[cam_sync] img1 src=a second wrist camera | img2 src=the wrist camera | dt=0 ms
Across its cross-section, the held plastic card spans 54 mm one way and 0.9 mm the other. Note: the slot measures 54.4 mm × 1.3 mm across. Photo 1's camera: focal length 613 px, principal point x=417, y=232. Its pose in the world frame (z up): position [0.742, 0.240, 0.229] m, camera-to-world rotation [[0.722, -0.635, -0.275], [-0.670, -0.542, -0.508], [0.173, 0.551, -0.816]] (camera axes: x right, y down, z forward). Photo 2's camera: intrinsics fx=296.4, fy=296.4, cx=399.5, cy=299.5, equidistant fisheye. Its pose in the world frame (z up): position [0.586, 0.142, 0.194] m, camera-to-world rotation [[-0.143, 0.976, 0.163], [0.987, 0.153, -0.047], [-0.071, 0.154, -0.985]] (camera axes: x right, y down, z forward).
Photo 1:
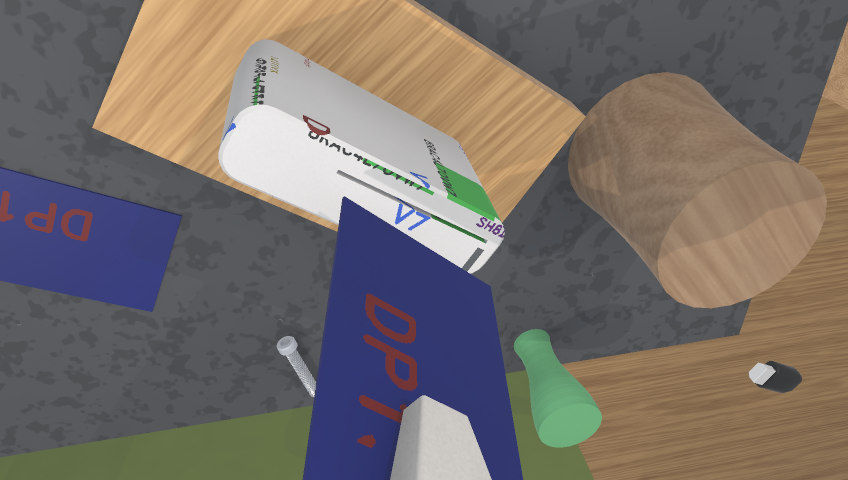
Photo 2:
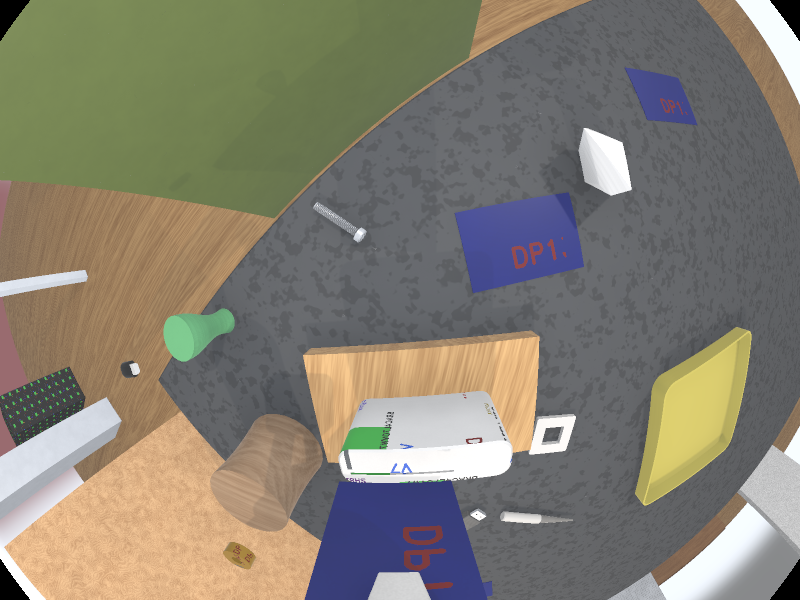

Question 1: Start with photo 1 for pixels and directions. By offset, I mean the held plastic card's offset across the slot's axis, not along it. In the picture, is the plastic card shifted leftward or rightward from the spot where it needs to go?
It's shifted leftward.

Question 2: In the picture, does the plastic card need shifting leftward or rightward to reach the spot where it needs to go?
It needs shifting rightward.
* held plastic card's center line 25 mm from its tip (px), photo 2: x=395, y=516
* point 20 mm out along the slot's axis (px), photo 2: x=398, y=500
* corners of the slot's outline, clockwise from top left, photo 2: x=352, y=472, x=452, y=470, x=452, y=471, x=352, y=474

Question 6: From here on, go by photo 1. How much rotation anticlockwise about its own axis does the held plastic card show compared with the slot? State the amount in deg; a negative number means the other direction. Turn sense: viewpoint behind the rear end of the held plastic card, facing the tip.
-5

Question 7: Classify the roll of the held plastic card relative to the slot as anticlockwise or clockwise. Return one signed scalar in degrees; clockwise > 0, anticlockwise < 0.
5

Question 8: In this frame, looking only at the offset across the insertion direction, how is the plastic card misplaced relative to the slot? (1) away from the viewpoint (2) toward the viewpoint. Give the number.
1
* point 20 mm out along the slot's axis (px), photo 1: x=429, y=246
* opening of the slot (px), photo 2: x=401, y=473
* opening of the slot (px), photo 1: x=416, y=208
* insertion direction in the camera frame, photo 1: [-0.17, -0.55, 0.82]
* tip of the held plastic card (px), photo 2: x=395, y=483
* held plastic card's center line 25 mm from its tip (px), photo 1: x=423, y=304
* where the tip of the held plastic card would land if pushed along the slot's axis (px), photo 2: x=397, y=467
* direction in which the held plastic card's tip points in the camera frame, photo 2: [-0.01, -0.01, 1.00]
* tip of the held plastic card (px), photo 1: x=420, y=244
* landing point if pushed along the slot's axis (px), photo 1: x=413, y=222

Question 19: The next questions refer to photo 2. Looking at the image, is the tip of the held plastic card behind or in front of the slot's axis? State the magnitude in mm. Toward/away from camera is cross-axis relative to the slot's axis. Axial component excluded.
4.0 mm in front

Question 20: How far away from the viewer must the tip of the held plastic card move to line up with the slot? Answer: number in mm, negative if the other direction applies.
4.0
